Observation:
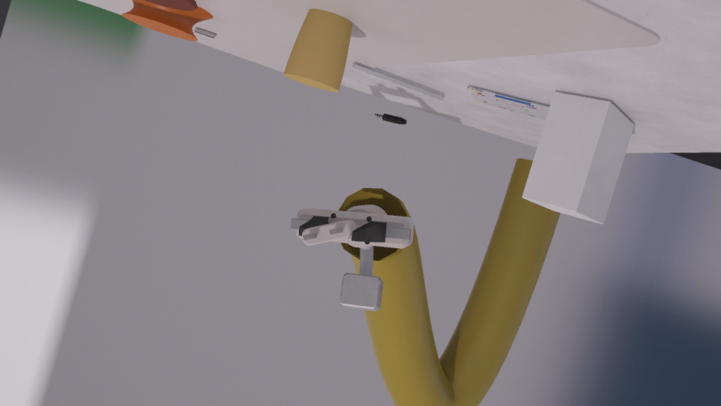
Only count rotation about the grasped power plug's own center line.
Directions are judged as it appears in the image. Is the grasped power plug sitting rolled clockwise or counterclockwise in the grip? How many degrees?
counterclockwise, 17°
